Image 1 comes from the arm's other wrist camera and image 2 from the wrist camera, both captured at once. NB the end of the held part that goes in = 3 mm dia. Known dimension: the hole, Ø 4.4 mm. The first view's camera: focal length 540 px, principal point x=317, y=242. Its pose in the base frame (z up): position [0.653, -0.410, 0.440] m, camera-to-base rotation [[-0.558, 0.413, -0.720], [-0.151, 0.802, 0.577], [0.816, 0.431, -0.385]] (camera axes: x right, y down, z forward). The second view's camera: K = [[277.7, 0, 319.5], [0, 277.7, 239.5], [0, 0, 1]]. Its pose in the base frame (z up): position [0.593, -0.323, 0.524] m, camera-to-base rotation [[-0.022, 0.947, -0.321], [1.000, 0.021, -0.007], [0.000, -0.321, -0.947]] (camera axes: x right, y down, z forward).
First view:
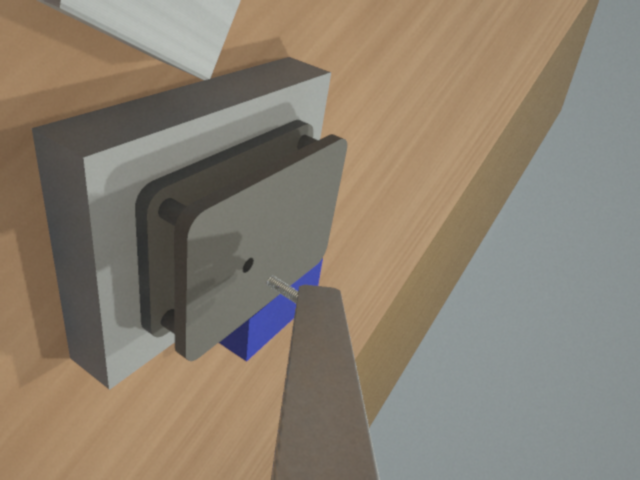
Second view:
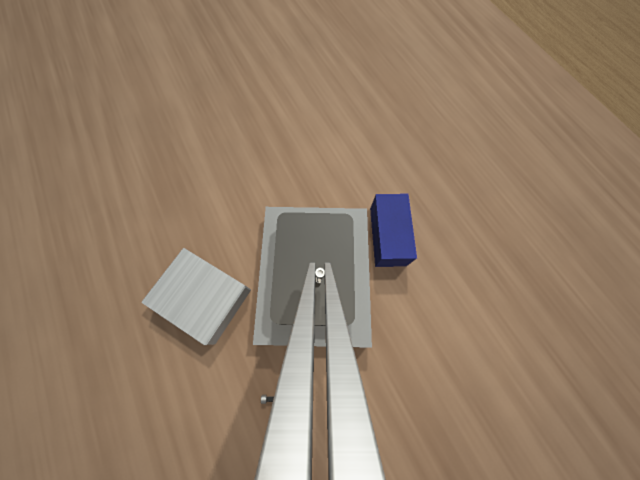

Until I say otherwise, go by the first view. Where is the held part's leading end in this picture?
x=269, y=280

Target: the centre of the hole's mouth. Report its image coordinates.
x=248, y=265

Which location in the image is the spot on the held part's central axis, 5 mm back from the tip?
x=285, y=290

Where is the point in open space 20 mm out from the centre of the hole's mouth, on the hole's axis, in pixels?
x=313, y=303

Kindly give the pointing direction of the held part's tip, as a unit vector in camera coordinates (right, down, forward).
[-0.81, -0.46, 0.37]

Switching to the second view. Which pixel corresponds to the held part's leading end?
x=318, y=280

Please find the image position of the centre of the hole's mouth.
x=316, y=283

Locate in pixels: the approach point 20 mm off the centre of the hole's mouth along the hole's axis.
x=315, y=276

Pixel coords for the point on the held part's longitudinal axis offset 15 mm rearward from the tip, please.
x=319, y=274

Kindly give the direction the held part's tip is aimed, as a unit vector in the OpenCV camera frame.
[-0.04, 0.31, 0.95]

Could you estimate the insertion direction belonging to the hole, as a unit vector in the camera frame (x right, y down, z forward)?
[0.00, 0.32, 0.95]

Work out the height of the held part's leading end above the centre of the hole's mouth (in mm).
6.6 mm

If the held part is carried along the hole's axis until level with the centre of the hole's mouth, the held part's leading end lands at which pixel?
x=318, y=282

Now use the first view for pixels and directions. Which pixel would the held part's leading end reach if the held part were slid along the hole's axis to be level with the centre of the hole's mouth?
x=249, y=268

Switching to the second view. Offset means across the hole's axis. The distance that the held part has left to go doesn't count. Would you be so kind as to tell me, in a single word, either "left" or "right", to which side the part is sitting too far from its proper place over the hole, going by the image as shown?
right

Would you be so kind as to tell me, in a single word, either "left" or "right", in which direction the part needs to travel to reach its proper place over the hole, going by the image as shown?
left

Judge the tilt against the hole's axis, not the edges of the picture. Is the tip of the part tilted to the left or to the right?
The tip is tilted to the left.

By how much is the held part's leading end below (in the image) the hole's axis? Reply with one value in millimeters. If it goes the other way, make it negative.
-0.6

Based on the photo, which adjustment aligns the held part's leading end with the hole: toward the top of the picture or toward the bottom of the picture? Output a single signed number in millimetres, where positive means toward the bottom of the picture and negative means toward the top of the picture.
0.6

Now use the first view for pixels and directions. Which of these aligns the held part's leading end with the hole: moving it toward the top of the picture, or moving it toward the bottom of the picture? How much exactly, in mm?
up, 0.5 mm

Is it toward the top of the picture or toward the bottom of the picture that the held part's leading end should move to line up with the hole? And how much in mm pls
up, 0.5 mm

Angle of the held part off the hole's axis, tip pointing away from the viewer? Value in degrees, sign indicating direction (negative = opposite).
-1.2

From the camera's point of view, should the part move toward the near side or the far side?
Toward the near side.

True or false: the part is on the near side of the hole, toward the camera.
False
